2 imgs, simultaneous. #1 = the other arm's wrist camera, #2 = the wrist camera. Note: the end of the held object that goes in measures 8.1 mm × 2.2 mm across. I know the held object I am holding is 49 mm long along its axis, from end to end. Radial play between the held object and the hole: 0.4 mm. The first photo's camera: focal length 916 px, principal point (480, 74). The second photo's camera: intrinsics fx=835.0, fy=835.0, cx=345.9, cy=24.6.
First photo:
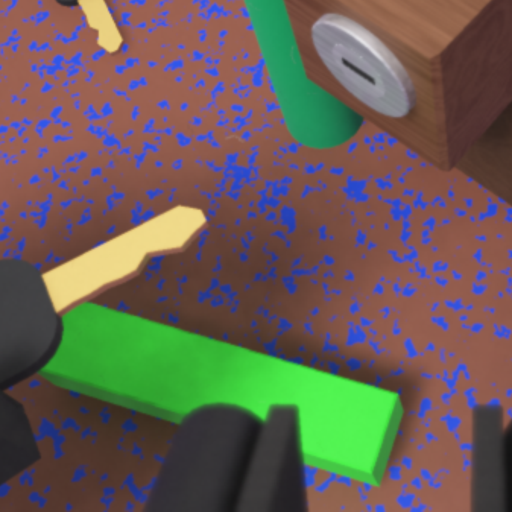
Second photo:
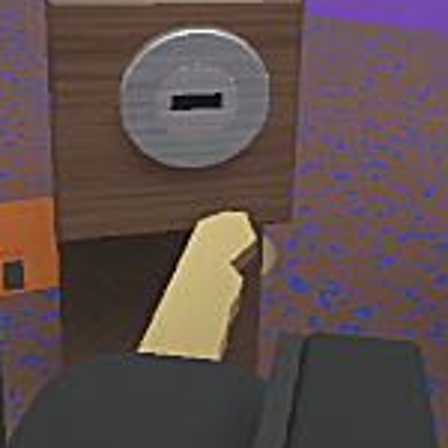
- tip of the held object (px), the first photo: (204, 217)
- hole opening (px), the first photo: (358, 71)
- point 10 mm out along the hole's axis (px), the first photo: (324, 105)
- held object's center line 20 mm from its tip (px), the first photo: (96, 273)
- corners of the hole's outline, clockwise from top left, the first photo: (341, 56), (374, 78), (375, 86), (343, 64)
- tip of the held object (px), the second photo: (236, 219)
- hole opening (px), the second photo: (197, 101)
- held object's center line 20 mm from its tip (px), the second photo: (198, 318)
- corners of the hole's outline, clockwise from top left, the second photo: (171, 95), (223, 92), (222, 108), (170, 110)
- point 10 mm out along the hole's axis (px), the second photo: (204, 126)
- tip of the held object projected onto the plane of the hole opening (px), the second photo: (197, 91)
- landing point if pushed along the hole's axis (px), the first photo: (357, 66)
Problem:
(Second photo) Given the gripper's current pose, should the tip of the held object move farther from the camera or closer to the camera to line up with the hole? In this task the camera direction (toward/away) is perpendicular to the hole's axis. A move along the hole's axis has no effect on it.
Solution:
farther
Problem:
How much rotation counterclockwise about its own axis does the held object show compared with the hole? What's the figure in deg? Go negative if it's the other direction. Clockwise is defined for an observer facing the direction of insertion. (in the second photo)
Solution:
0
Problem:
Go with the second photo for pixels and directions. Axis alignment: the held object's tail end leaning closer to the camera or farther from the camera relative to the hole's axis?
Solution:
closer
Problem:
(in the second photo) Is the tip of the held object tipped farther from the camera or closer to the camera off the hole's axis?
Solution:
farther
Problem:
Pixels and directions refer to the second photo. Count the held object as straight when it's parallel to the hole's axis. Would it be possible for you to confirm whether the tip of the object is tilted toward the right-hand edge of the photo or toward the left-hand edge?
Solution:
It is tilted toward the right-hand edge.
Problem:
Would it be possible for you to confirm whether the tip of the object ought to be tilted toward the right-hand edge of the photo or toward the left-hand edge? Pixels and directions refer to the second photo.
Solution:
It ought to be tilted toward the left-hand edge.
